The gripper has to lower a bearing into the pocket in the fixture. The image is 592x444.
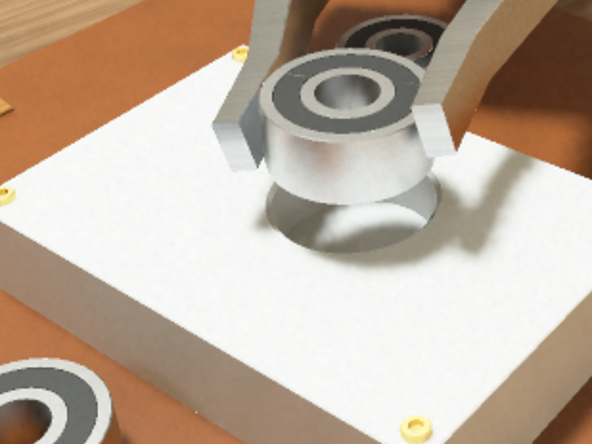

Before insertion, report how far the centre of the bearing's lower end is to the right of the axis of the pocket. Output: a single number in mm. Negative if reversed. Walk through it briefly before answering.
Leading end at (350, 152), pocket at (353, 196)
Gap along the axis ≈ 15.9 mm
Pushed straight in, it lands at (356, 208)
Its miss has a component of 1.6 px right
Scale that way ≈ 4.27 px/mm
Offset = 1.6 / 4.27 = 0.4 mm
Final answer: 0.4

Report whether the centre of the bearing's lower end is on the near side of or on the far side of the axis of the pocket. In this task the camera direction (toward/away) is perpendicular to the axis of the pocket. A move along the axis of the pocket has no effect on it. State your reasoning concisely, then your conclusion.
Leading end at (350, 152), pocket at (353, 196)
Gap along the axis ≈ 15.9 mm
Pushed straight in, it lands at (356, 208)
Its miss has a component of 11.9 px to the near side
Scale that way ≈ 2.56 px/mm
Offset = 11.9 / 2.56 = 4.6 mm
Final answer: near side

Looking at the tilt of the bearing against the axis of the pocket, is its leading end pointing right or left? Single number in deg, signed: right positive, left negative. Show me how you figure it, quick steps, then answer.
Leading end at (350, 152)
10 mm back along its center line: (348, 115)
If it were straight, that would be at (346, 115)
The difference has a component of 1.9 px right
At about 4.53 px/mm, that's 1.9 / 4.53 = 0.4 mm
Its top leans asin(0.4 / 10) = 2° that way, so its leading end points left
Final answer: -2

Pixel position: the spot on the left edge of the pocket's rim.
(270, 205)

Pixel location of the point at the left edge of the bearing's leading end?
(264, 158)

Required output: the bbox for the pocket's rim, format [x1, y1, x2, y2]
[270, 149, 436, 249]

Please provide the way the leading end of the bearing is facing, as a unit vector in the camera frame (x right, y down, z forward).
[0.00, 0.83, 0.55]

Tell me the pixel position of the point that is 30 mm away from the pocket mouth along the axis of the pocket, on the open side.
(342, 89)

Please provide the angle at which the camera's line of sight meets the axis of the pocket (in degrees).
53 deg
